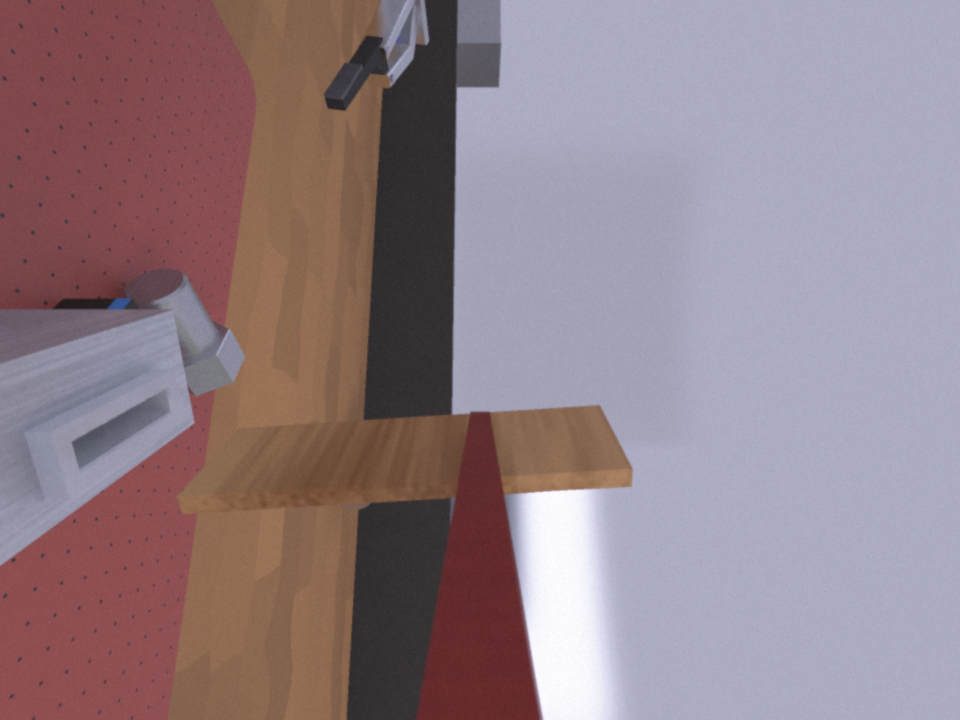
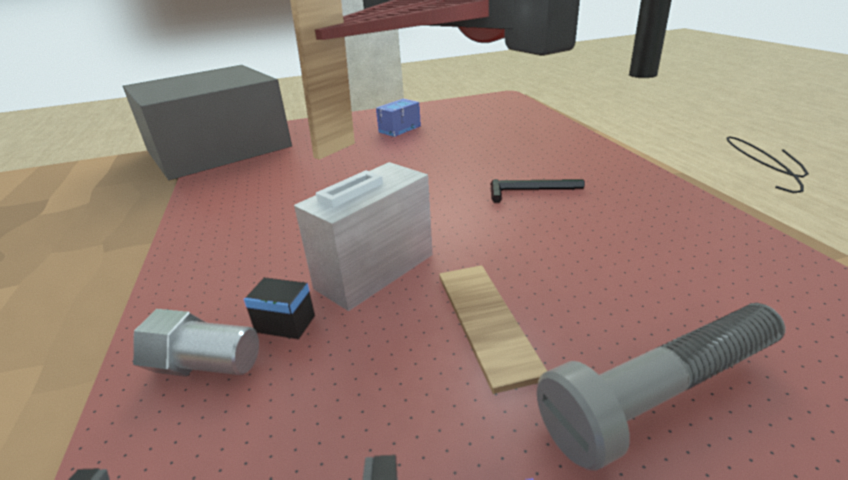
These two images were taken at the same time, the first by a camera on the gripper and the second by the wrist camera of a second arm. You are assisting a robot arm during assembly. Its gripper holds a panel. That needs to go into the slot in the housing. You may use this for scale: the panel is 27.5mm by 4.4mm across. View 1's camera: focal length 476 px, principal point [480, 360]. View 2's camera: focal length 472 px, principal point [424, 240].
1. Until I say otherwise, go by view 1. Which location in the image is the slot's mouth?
[129, 424]
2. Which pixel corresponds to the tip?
[213, 466]
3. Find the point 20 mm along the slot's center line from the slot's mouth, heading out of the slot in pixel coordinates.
[218, 424]
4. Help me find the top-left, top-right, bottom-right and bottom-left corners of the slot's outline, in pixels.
[74, 441], [167, 389], [172, 411], [81, 469]
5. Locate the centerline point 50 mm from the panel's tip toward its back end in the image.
[428, 453]
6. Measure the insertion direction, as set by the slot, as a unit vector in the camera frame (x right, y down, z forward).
[-1.00, 0.00, 0.00]
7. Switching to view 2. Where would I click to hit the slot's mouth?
[349, 184]
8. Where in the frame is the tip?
[334, 150]
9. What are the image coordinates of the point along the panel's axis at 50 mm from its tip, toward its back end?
[323, 57]
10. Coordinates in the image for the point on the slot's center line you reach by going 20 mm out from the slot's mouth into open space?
[344, 150]
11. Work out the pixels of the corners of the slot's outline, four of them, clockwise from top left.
[326, 192], [365, 174], [372, 176], [332, 195]
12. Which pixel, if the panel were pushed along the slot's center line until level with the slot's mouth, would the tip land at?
[339, 179]
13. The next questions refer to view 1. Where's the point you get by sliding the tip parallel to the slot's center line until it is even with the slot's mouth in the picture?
[137, 466]
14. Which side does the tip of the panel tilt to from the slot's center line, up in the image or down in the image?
Down
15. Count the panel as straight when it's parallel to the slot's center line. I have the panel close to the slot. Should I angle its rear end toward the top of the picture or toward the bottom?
Bottom
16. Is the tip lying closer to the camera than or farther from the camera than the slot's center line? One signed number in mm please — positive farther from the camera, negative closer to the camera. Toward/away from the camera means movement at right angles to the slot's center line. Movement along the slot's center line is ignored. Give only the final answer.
4.0
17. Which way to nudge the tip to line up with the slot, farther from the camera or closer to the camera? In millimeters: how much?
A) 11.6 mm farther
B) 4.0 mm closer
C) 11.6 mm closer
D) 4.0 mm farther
B
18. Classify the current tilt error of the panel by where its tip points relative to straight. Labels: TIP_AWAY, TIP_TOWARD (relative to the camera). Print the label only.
TIP_AWAY
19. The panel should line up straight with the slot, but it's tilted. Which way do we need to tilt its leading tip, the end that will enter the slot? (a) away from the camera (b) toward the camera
b
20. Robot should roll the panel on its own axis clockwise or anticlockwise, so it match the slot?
clockwise
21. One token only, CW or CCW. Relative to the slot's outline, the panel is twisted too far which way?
CCW
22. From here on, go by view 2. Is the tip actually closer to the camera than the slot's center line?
No
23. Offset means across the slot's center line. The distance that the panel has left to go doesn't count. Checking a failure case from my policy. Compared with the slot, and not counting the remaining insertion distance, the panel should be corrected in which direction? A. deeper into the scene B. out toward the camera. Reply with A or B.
B
